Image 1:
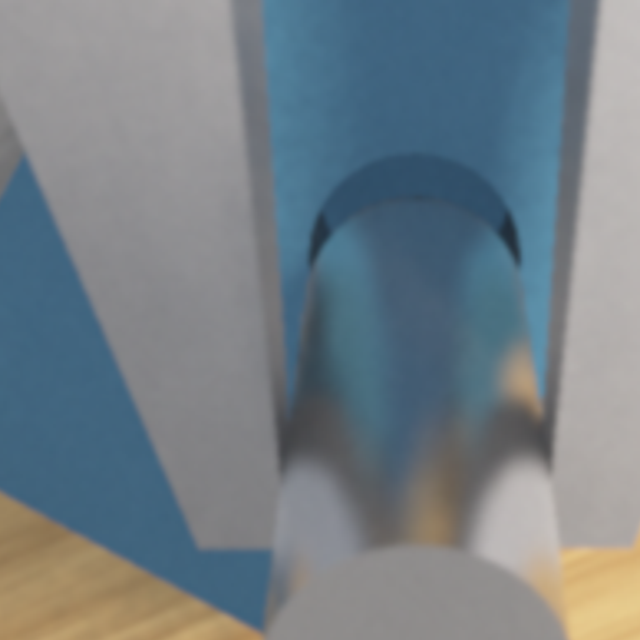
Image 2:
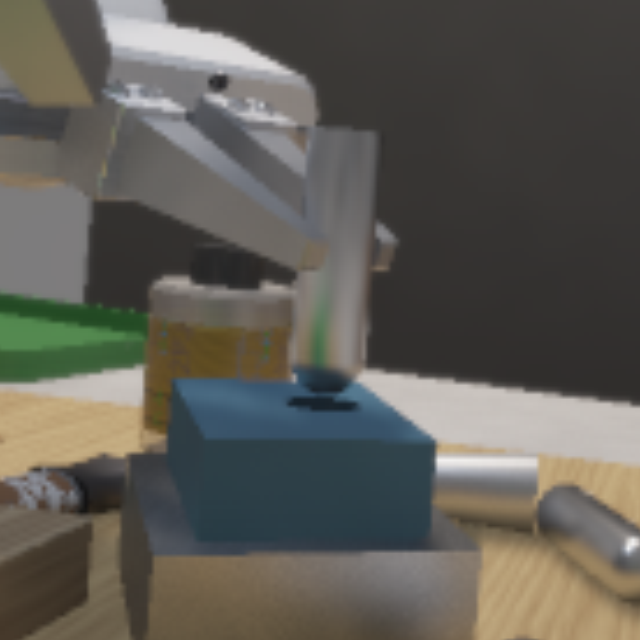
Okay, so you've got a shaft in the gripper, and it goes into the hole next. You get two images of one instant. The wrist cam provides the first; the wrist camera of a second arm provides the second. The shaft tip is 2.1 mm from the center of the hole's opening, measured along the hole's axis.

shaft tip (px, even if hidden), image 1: x=414, y=271
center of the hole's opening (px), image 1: x=414, y=259
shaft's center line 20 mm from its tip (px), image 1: x=415, y=386
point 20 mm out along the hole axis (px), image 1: x=414, y=371
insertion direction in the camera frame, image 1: [0.00, -0.57, 0.82]
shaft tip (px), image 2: x=324, y=394
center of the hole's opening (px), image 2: x=323, y=403
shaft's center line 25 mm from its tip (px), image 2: x=334, y=273
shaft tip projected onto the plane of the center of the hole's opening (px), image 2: x=323, y=404
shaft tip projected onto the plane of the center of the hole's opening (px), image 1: x=414, y=260
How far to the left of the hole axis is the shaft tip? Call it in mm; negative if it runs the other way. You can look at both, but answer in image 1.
0
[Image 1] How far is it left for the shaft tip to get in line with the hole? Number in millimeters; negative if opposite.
0
